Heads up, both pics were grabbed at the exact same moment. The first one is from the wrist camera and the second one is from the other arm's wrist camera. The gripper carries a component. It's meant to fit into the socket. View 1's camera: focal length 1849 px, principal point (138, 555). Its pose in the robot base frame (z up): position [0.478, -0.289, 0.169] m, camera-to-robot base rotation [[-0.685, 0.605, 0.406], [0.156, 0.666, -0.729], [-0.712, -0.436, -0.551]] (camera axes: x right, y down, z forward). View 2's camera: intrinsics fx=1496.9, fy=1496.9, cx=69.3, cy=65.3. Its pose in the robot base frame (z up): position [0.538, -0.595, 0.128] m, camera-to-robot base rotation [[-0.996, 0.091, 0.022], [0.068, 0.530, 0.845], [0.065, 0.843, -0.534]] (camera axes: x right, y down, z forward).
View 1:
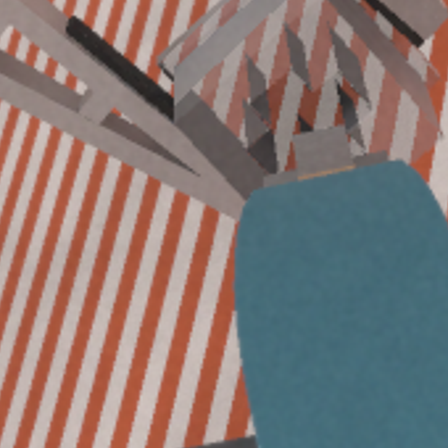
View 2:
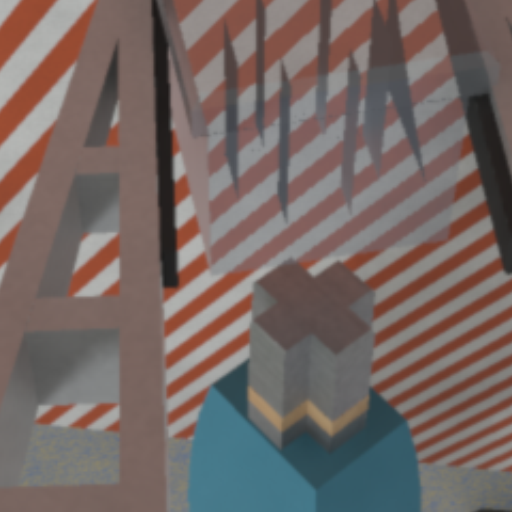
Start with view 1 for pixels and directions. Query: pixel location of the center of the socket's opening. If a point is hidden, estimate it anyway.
(309, 130)
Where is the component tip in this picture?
(328, 186)
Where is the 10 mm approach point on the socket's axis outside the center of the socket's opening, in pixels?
(315, 163)
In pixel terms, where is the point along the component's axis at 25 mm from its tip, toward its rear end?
(348, 289)
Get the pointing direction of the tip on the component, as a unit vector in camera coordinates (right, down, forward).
[0.01, -0.55, 0.84]
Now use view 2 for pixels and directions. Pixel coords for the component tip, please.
(312, 304)
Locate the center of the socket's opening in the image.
(301, 169)
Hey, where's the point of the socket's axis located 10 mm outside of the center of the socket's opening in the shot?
(298, 236)
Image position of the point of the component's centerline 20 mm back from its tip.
(307, 410)
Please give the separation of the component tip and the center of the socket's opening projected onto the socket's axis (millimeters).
20.5
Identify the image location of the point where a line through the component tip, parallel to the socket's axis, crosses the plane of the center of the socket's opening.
(319, 173)
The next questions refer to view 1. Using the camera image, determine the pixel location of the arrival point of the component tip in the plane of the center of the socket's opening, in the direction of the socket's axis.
(315, 116)
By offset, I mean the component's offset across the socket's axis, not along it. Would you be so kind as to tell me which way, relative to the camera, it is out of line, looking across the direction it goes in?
Toward the camera
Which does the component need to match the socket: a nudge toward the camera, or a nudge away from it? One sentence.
It needs a nudge away from the camera.
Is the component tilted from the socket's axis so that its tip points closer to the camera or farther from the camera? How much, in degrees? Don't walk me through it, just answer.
0°
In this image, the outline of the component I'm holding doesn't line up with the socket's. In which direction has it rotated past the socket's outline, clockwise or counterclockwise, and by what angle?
Clockwise, 29°.
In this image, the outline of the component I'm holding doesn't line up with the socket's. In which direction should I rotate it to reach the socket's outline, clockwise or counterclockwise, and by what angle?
Counterclockwise, 29°.
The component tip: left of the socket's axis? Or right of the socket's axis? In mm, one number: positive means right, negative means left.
1.0
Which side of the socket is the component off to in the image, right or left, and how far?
Right, 1.0 mm
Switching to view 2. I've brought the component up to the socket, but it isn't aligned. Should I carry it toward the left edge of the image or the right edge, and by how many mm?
The left edge, 1.7 mm
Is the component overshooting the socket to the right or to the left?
right
